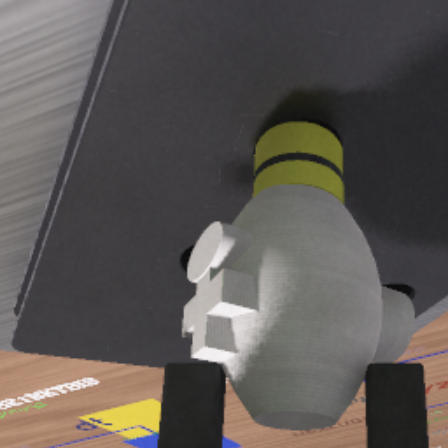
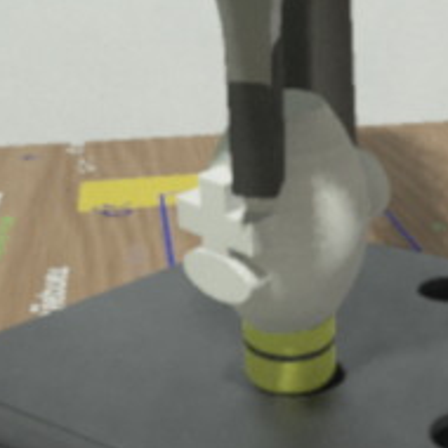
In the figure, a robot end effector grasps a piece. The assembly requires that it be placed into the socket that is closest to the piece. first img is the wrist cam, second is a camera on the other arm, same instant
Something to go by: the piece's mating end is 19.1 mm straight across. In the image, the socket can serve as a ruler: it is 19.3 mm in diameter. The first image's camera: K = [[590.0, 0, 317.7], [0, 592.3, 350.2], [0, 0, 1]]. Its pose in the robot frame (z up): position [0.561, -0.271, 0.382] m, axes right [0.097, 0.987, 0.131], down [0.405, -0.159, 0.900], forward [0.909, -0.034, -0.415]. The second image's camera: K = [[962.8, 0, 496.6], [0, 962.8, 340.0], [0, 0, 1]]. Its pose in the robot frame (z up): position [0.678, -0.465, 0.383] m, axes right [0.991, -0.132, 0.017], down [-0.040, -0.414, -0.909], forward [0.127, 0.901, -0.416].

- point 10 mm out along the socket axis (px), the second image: [298, 333]
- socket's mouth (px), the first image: [298, 153]
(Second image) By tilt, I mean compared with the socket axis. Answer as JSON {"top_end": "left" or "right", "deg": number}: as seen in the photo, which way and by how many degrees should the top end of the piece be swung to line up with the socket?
{"top_end": "left", "deg": 3}
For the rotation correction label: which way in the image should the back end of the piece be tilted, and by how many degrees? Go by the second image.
Left, 3°
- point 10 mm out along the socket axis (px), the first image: [303, 189]
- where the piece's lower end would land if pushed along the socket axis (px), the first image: [298, 146]
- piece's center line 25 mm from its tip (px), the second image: [288, 267]
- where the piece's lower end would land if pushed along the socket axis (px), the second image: [290, 375]
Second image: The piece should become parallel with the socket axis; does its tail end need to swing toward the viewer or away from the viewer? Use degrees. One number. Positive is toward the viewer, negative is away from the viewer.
-8
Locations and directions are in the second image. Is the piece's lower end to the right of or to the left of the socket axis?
left
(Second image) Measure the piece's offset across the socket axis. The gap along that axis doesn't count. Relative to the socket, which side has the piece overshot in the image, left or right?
Left
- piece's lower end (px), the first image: [299, 151]
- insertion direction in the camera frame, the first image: [-0.13, -0.90, 0.42]
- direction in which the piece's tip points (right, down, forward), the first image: [0.00, -0.94, 0.35]
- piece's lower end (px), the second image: [290, 369]
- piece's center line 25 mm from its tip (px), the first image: [297, 252]
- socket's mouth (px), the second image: [301, 375]
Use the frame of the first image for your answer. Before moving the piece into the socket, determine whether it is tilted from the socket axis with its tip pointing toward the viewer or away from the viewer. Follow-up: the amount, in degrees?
toward, 4°
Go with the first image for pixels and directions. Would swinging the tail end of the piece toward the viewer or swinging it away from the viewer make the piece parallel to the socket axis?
toward
